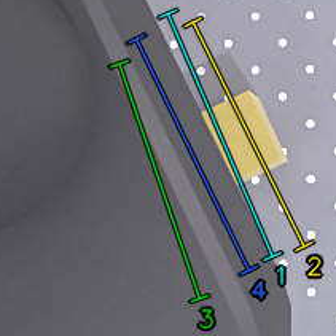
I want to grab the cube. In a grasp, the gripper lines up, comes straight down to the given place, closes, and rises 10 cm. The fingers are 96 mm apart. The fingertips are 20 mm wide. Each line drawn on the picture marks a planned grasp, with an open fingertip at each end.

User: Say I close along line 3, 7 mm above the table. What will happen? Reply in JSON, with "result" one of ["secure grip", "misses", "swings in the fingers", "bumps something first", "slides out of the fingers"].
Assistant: {"result": "misses"}
